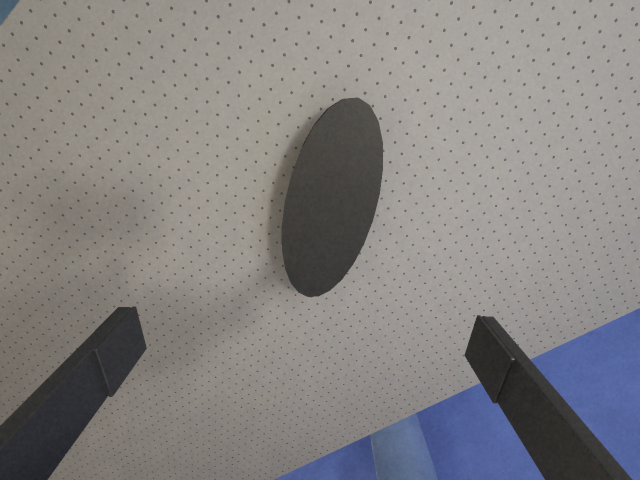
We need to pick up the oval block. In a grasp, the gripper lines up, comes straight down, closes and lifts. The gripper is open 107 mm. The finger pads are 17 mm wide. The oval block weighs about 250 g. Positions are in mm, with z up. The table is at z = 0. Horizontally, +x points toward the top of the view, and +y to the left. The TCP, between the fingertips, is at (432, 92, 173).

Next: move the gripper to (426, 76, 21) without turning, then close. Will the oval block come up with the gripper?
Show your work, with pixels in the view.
Open fingertips: (267, 205) and (399, 210)
Their height above the table: 21 mm
Way in: clear.
The fingers overlap it by 10 mm from their tips.
Width at the pads: 71 mm
Once gripped, the pads press on it about 5° from head-on.
Weight: about 250 g
Center of mass: (328, 205), 2 mm horizontally from the middle of where it's gripped
The pads can hold that.
Answer: Yes.

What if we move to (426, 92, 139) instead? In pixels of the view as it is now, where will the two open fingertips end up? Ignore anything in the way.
(188, 286) and (430, 293)

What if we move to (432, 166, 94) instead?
(86, 233) and (277, 240)

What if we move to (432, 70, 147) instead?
(232, 284) and (494, 291)

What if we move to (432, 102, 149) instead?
(149, 286) and (417, 294)
